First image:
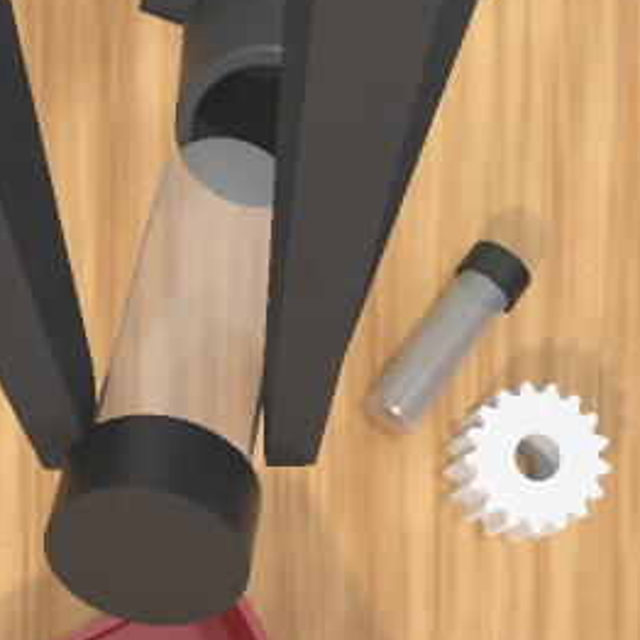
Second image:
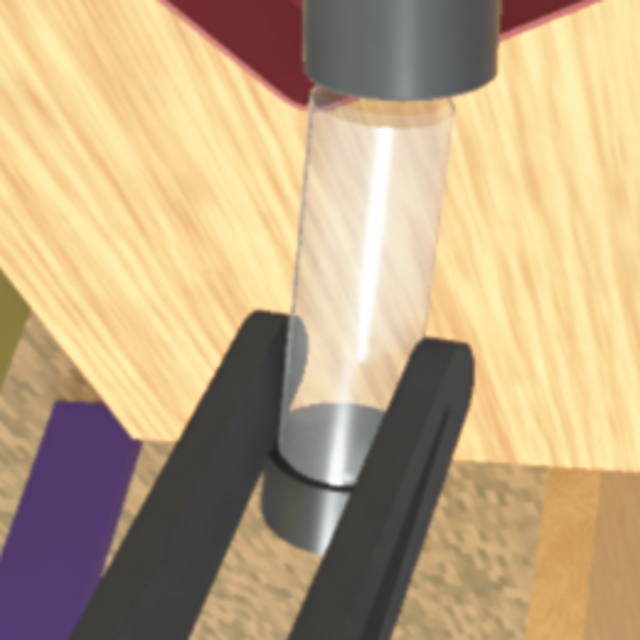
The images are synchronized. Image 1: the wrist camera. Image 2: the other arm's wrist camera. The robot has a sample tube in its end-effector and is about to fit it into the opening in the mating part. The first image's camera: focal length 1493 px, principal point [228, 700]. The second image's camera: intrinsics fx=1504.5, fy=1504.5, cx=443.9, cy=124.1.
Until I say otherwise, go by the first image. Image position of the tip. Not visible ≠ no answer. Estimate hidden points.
[227, 194]

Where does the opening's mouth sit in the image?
[265, 133]

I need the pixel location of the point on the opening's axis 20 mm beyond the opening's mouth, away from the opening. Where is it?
[261, 263]

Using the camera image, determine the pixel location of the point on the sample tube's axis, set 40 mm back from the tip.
[162, 486]

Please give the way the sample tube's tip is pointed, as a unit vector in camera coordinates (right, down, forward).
[0.13, -0.80, 0.58]

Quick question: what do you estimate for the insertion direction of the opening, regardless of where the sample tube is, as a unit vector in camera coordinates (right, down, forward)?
[0.03, -0.81, 0.59]

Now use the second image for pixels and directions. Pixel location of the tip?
[384, 91]

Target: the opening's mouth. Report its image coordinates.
[401, 72]

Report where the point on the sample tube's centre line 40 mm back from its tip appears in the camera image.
[345, 442]

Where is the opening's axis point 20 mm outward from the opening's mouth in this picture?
[398, 270]

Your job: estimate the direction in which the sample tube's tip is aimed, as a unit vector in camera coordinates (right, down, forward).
[0.12, -0.92, -0.37]

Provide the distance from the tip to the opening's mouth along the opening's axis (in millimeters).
3.7 mm

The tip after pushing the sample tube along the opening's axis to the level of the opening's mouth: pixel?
[384, 54]

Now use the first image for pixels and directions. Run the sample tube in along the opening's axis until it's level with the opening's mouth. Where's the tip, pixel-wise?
[228, 172]

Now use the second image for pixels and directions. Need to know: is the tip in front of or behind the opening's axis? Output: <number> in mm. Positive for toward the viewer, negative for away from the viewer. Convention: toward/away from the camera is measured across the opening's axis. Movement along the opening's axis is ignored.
-5.6

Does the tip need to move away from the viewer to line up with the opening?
No

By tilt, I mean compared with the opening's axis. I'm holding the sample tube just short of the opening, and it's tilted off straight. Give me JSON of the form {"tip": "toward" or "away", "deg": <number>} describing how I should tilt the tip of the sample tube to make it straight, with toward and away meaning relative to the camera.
{"tip": "away", "deg": 3}

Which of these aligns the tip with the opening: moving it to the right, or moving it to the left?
Right

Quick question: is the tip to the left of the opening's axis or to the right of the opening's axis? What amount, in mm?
Left, 1.6 mm

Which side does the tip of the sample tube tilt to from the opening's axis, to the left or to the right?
Right

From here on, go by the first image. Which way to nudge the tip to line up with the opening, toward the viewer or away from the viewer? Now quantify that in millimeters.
Toward, 4.6 mm
